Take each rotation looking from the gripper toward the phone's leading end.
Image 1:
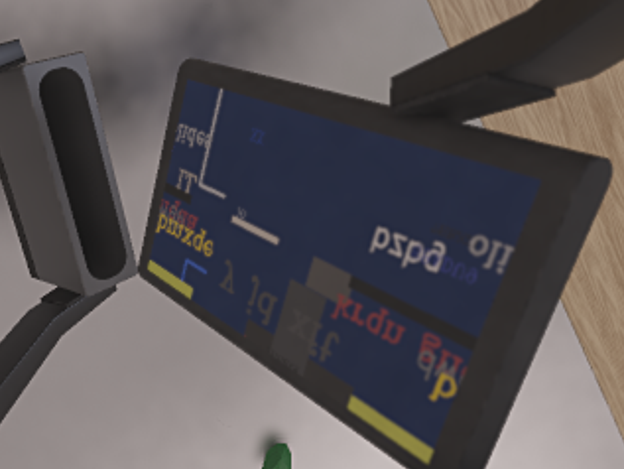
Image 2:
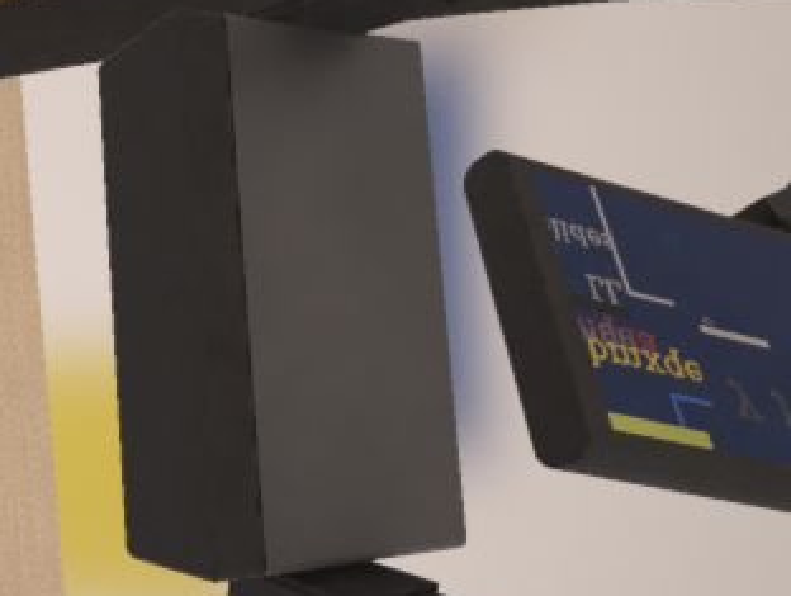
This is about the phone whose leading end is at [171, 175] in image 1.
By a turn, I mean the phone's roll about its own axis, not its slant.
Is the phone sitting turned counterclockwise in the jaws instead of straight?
yes
